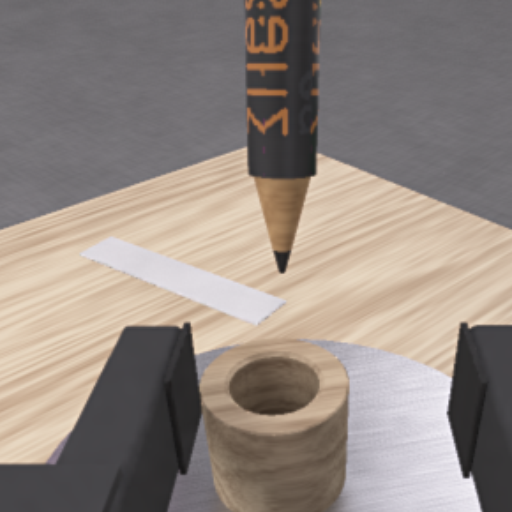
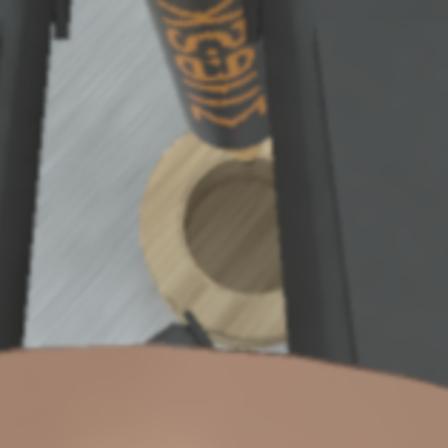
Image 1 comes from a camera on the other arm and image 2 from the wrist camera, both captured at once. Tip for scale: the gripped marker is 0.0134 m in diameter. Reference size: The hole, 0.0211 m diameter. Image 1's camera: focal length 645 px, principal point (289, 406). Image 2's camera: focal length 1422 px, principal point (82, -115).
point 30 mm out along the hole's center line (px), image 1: (266, 266)
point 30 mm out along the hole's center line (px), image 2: (255, 195)
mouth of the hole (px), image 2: (250, 223)
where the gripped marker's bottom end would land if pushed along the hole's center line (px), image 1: (286, 368)
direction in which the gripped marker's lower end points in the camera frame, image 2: [0.20, 0.54, 0.82]

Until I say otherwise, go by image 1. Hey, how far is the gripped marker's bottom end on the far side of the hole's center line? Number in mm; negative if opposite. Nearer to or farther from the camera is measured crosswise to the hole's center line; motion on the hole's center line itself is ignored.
+4.5

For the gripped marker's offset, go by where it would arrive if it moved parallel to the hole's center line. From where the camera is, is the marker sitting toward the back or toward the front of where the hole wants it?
back
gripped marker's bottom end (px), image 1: (282, 272)

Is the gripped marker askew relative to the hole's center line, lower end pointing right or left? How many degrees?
3° left
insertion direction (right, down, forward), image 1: [0.03, 0.74, 0.67]
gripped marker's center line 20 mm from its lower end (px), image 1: (282, 171)
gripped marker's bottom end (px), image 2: (249, 160)
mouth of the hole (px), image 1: (274, 381)

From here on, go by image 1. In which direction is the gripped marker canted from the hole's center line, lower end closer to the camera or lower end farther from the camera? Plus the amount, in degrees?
14° closer

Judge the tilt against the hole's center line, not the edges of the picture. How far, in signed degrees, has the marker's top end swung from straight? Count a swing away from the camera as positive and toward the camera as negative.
+14°
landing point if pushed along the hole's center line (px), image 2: (246, 188)

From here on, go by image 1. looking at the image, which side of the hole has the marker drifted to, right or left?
right
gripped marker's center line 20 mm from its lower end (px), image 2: (233, 100)

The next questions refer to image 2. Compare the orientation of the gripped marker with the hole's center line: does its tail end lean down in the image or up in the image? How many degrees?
13° up

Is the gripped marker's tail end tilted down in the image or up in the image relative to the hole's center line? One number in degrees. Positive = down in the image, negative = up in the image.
-13
